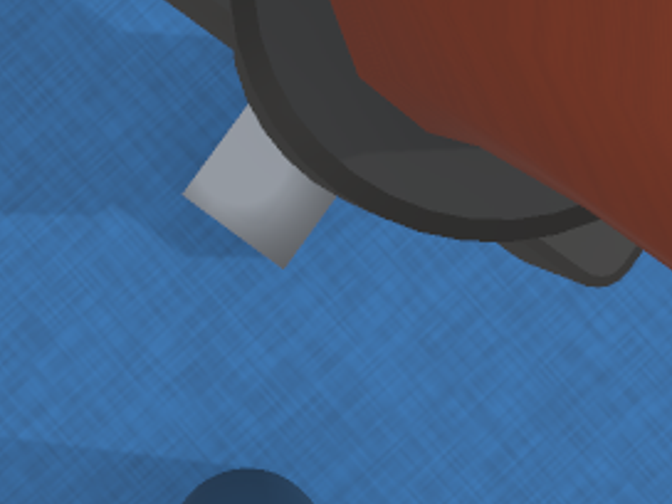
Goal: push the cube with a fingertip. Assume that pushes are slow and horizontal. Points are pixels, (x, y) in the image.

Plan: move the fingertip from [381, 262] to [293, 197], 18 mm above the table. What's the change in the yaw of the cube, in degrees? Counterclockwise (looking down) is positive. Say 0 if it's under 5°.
0
